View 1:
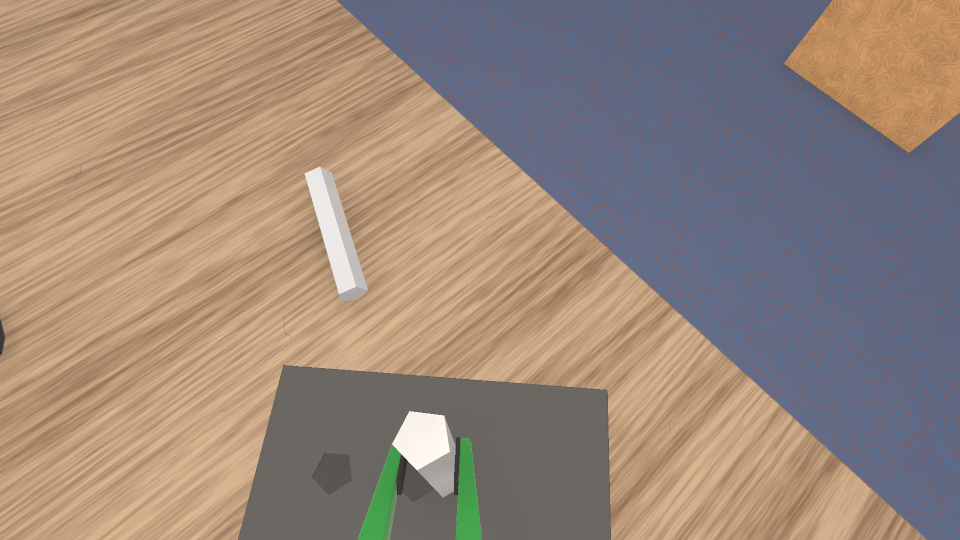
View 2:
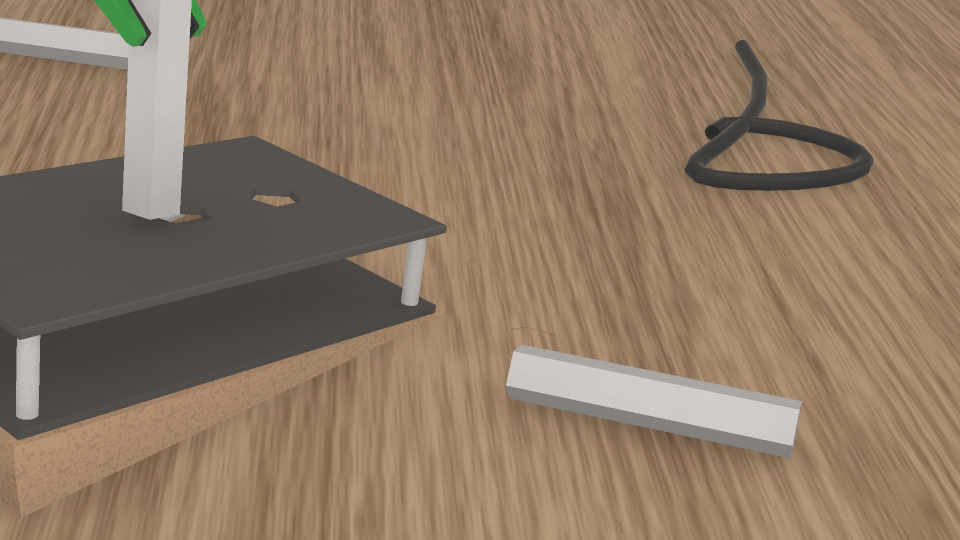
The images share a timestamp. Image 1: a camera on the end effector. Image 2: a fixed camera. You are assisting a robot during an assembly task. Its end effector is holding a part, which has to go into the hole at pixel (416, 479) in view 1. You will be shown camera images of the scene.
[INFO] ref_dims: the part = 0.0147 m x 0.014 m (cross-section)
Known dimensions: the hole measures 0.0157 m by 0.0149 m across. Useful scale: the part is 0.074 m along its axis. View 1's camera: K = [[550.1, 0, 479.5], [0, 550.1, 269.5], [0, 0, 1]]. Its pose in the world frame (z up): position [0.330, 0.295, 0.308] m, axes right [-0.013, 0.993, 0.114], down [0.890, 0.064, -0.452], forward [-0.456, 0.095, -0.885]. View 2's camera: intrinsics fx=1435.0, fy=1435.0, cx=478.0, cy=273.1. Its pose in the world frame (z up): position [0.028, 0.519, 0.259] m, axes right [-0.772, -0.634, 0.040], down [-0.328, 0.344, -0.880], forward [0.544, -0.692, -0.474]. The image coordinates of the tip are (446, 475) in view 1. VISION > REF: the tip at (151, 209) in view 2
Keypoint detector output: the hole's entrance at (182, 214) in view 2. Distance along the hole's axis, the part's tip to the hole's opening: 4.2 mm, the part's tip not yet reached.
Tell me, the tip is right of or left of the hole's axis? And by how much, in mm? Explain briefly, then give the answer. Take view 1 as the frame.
Tip at (446, 475), hole at (416, 479)
Gap along the axis ≈ 4.2 mm
Pushed straight in, it lands at (447, 476)
Its miss has a component of 31.0 px right
Scale that way ≈ 2.64 px/mm
Offset = 31.0 / 2.64 = 11.7 mm
Answer: right, 11.7 mm
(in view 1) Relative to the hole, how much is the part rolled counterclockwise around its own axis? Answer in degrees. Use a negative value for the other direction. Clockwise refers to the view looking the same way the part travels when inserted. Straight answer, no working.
-2
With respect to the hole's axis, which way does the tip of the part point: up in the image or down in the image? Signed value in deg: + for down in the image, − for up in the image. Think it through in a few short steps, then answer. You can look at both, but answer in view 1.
Tip at (446, 475)
50 mm back along its center line: (432, 453)
If it were straight, that would be at (432, 452)
The difference has a component of 1.4 px down in the image
At about 3.59 px/mm, that's 1.4 / 3.59 = 0.4 mm
Its back end leans asin(0.4 / 50) = 0° that way
Answer: 0
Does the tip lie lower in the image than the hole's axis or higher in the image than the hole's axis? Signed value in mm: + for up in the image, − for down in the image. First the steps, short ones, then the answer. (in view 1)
Tip at (446, 475), hole at (416, 479)
Gap along the axis ≈ 4.2 mm
Pushed straight in, it lands at (447, 476)
Its miss has a component of 2.2 px up in the image
Scale that way ≈ 2.81 px/mm
Offset = 2.2 / 2.81 = 0.8 mm
Answer: 0.8
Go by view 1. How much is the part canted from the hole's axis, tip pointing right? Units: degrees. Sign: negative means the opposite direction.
0
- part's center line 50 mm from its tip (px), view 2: (160, 21)
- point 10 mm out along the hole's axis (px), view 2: (185, 179)
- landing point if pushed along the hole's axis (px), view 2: (150, 224)
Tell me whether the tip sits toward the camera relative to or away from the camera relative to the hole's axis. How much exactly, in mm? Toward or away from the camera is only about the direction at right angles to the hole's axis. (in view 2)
toward, 8.4 mm
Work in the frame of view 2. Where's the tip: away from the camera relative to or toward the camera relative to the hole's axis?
toward
